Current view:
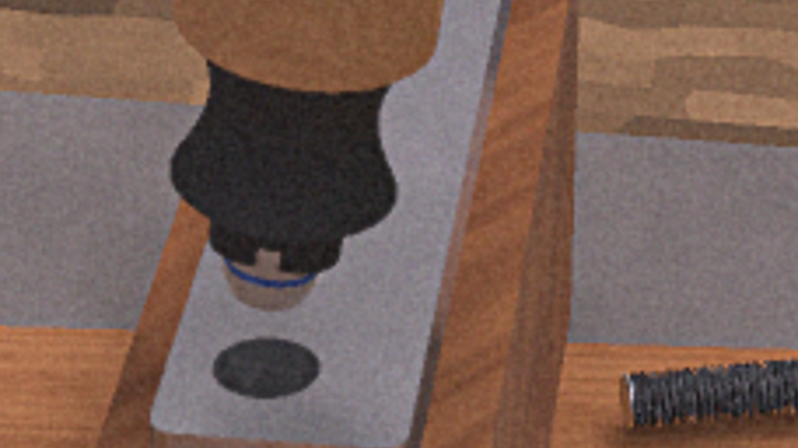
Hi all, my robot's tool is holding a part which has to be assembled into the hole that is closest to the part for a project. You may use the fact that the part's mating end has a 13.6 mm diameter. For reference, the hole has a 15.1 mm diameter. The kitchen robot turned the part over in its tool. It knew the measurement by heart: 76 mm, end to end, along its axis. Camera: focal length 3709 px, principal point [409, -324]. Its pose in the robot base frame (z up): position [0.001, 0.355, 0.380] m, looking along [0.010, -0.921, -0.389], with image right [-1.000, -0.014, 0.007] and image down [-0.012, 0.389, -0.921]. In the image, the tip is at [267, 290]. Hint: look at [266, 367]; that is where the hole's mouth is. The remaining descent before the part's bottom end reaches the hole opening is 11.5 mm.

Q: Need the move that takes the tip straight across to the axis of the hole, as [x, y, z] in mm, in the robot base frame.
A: [0.2, 1.7, 0.0]
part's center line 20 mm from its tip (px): [285, 166]
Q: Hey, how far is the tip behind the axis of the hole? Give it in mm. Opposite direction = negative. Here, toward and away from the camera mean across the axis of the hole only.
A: 1.7
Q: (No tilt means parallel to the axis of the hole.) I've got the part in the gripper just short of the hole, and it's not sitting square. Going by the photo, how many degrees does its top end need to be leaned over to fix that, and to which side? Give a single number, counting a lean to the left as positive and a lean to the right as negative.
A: 7°
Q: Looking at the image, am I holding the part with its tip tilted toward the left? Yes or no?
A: Yes
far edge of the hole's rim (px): [266, 338]
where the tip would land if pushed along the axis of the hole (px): [268, 361]
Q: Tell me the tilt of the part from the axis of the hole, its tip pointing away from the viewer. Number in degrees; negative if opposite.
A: 1
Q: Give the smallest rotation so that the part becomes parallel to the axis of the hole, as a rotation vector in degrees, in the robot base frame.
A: [1, 7, 0]
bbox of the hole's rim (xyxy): [212, 337, 320, 398]
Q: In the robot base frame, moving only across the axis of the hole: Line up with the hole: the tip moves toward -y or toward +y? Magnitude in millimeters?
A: 1.7 mm +y
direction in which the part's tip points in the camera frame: [-0.13, 0.91, 0.40]
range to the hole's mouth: 52.4 cm
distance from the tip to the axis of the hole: 1.7 mm
